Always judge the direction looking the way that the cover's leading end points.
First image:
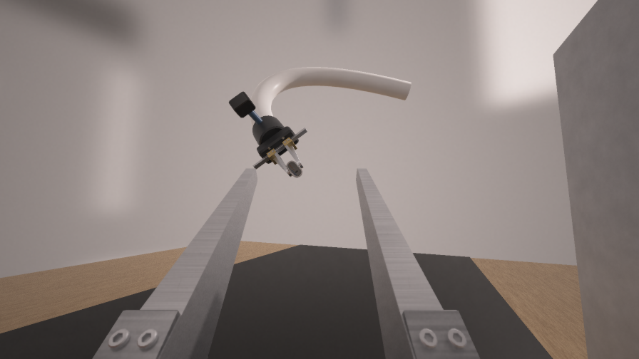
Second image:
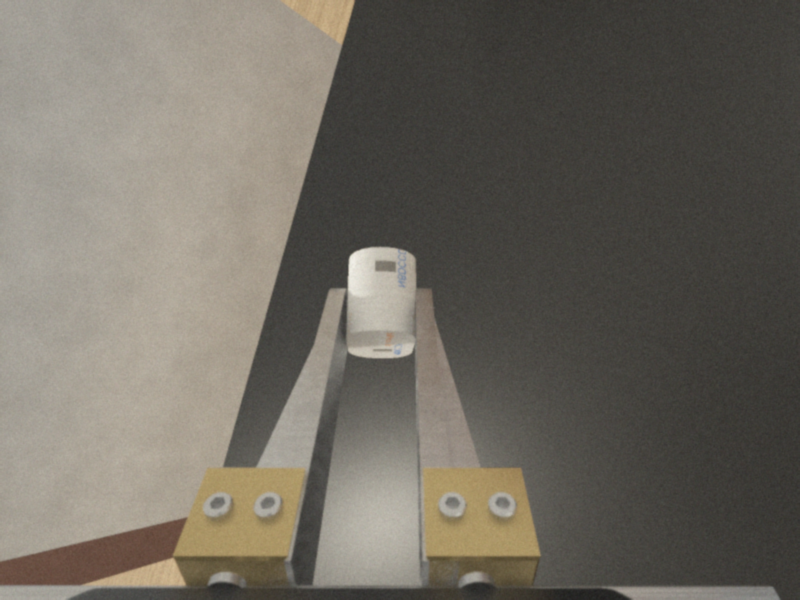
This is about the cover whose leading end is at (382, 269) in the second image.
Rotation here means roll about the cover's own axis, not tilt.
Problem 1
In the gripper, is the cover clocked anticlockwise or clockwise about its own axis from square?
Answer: Clockwise
